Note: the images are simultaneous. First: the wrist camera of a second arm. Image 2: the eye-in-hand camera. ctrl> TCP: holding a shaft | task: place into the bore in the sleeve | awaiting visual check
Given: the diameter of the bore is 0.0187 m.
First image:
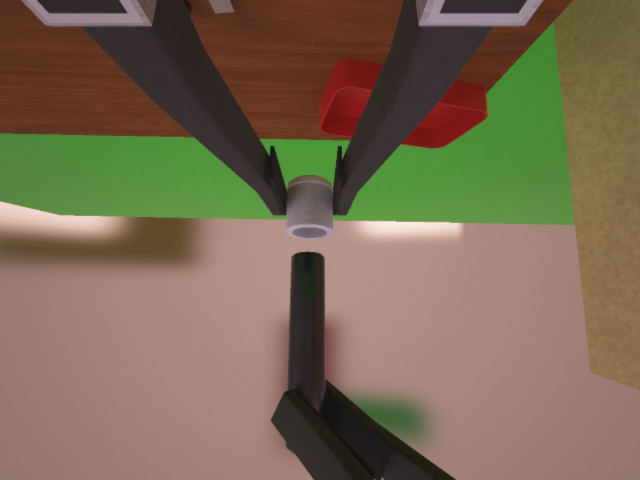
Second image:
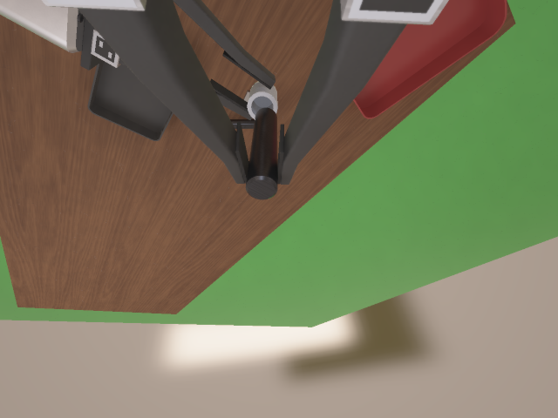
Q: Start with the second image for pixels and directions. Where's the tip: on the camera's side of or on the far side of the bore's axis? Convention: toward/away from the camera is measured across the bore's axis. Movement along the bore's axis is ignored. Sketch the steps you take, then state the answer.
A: The second image: tip at (266, 117), bore at (262, 107)
The first image: tip at (308, 254), bore at (309, 232)
Let g be the gap along the axis, d the offset away from the second image's camera, and s the offset to the right in the second image
s ≈ 3.8 mm
In the second image it looks 7.1 mm out along the axis: 0.4 g + 0.92 d - 0.02 s = 7.1
In the first image it looks 11.9 mm out along the axis: 0.95 g + 0.15 d + 0.26 s = 11.9
Solving: g = 11.0 mm, d = 3.0 mm
Answer: far side
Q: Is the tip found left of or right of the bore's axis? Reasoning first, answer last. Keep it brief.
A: Tip at (266, 117), bore at (262, 107)
Gap along the axis ≈ 10.9 mm
Pushed straight in, it lands at (266, 111)
Its miss has a component of 4.6 px right
Scale that way ≈ 1.2 px/mm
Offset = 4.6 / 1.2 = 3.8 mm
Answer: right
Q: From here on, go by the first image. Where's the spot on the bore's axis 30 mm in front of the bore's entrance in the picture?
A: (308, 290)
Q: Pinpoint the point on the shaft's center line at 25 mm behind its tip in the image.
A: (307, 302)
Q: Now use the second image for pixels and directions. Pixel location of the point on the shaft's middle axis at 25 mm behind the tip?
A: (265, 133)
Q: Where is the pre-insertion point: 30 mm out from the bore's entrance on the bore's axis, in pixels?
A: (260, 124)
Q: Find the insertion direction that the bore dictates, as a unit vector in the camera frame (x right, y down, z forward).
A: [-0.01, -0.73, 0.69]
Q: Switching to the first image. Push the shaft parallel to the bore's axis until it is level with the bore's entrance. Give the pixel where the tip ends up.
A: (308, 235)
